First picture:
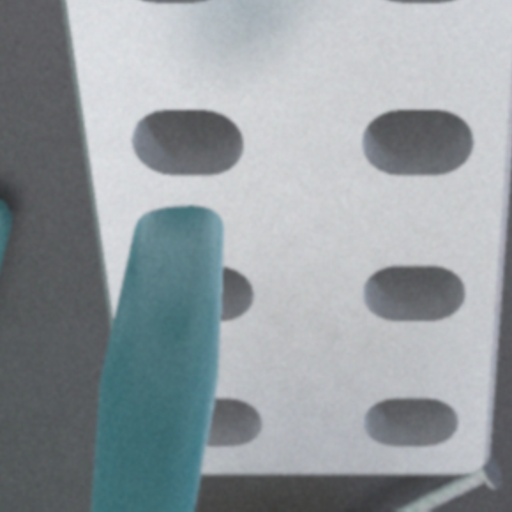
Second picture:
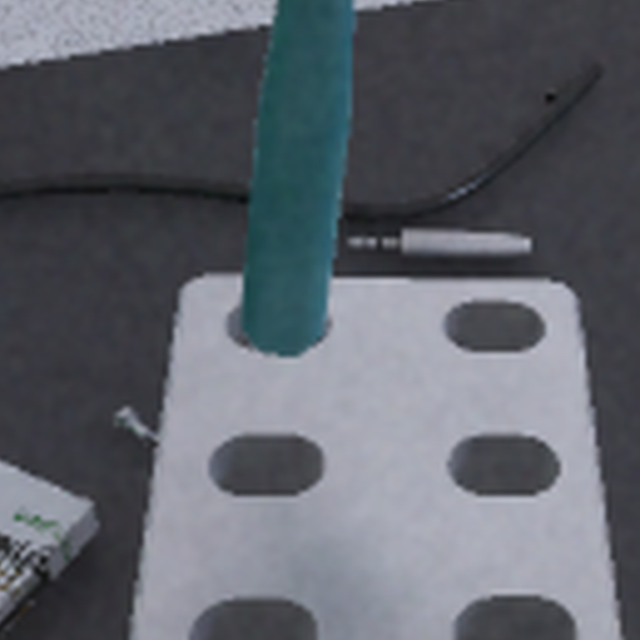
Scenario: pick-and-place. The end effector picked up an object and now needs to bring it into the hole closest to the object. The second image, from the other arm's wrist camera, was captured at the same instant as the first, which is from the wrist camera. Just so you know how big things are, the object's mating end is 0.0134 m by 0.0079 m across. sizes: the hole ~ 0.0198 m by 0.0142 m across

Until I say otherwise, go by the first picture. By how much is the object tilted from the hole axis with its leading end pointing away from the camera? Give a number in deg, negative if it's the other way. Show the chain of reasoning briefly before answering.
If it were straight, the object would be seen about 41° from end-on
It's seen about 26° from end-on
Its back end leans 41 - 26 = 15° nearer to the camera, so its leading end points further from the camera
Final answer: 15
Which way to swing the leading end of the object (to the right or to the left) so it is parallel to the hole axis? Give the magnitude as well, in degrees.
right, 3°
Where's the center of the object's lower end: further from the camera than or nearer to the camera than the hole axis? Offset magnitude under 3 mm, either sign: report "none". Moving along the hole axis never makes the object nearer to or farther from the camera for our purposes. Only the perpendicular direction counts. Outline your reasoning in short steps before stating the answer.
The first picture: leading end at [180, 219], hole at [187, 143]
The second picture: leading end at [280, 348], hole at [267, 464]
Let g be the gap along the axis, d the offset away from the first picture's camera, and s the offset to the right in the first picture
s ≈ 2.1 mm
In the first picture it looks 11.5 mm out along the axis: 0.6 g + 0.8 d - 0.01 s = 11.5
In the second picture it looks 18.4 mm out along the axis: 0.66 g - 0.69 d - 0.29 s = 18.4
Solving: g = 24.6 mm, d = -4.0 mm
Final answer: nearer
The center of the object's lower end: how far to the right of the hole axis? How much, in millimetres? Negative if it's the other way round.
2.1
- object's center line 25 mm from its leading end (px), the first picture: [169, 305]
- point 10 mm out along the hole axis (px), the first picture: [178, 178]
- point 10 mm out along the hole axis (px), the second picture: [264, 425]
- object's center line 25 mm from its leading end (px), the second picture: [294, 208]
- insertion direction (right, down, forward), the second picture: [-0.09, 0.69, 0.72]
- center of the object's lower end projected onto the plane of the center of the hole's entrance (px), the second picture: [286, 450]
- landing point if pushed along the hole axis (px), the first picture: [204, 127]
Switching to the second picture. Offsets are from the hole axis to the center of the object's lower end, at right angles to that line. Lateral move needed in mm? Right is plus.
-3.4 mm
